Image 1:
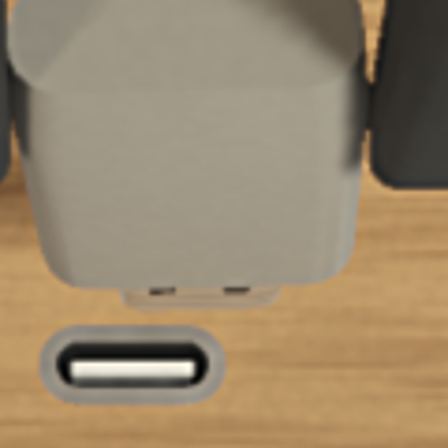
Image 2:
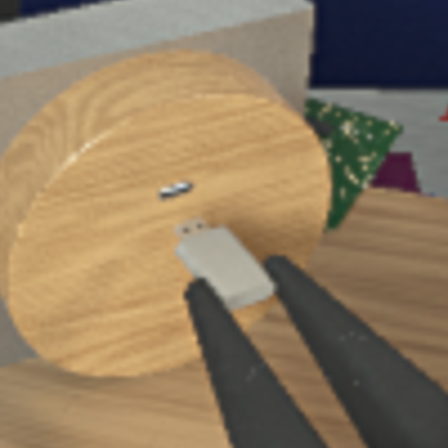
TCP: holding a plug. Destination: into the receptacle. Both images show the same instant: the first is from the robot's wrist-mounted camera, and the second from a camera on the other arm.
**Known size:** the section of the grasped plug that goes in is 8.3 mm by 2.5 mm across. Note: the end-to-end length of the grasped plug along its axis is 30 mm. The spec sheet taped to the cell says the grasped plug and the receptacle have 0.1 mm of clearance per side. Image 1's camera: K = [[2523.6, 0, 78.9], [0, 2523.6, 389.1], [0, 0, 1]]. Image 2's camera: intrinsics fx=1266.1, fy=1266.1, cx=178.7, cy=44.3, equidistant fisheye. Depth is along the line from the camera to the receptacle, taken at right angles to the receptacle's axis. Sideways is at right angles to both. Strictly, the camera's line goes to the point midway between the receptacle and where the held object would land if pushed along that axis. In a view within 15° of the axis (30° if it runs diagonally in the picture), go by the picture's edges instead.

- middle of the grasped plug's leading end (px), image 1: (200, 288)
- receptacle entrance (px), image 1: (132, 364)
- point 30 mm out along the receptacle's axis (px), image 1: (146, 151)
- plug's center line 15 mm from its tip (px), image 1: (193, 174)
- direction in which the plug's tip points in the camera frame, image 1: [0.07, 0.30, 0.95]
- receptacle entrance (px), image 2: (175, 190)
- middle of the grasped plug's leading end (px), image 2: (187, 224)
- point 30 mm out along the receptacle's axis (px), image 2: (228, 262)
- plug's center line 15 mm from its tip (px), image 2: (217, 260)
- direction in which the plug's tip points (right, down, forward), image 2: [-0.48, -0.48, 0.74]
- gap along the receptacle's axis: 13.7 mm
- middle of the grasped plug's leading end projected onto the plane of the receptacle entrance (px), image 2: (164, 192)
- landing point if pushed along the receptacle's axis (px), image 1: (189, 372)
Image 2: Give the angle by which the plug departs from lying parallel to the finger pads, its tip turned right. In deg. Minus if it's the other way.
-4
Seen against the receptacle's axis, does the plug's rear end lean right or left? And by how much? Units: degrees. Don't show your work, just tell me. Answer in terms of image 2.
3° right
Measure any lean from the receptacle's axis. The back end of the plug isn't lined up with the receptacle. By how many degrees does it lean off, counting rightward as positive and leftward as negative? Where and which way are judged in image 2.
+3°
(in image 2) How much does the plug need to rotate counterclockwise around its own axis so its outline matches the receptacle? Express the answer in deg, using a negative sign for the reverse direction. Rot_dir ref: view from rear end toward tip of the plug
0
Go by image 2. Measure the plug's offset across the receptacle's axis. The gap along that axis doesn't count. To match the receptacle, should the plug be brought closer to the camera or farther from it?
Farther
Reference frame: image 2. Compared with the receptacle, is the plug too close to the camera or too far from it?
Too close
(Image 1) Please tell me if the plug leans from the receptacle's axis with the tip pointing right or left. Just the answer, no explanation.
right
